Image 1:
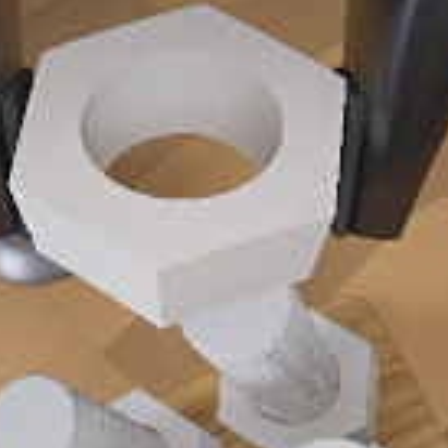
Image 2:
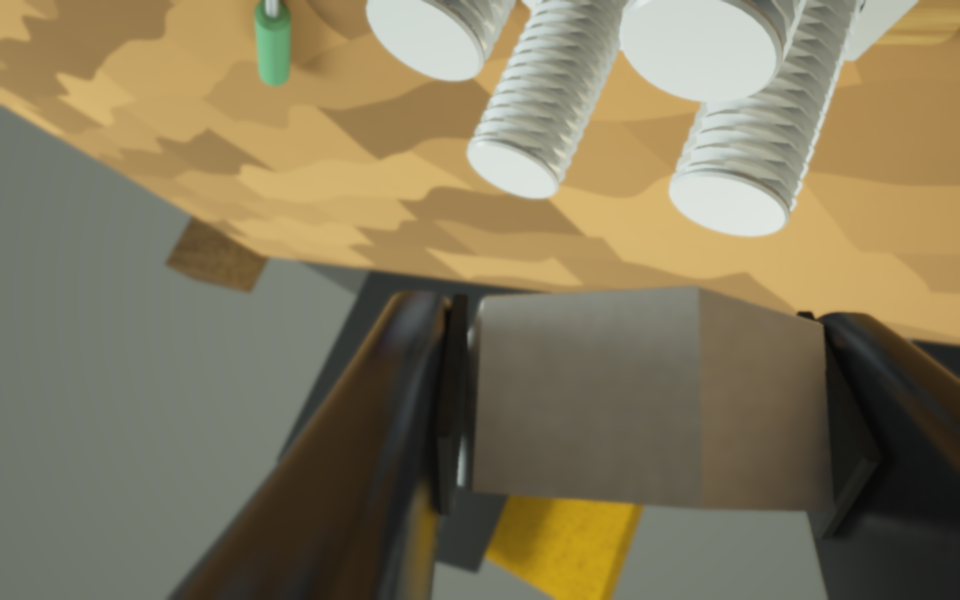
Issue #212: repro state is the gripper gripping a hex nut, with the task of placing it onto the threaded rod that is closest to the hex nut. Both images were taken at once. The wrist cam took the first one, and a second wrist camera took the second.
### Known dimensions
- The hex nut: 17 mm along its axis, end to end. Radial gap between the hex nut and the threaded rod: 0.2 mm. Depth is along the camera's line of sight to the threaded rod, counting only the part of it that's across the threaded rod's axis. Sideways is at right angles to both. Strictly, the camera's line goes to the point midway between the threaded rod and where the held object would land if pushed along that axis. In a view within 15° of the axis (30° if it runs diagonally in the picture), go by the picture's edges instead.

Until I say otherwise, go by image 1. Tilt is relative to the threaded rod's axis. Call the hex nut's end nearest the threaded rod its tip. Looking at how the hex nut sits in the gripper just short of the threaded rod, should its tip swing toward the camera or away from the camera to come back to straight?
Its tip should swing 12° toward the camera.
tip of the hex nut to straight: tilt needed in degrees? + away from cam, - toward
-12°
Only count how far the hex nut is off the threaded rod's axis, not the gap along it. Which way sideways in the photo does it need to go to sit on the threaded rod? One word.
left
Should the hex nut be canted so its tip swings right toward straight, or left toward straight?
Right
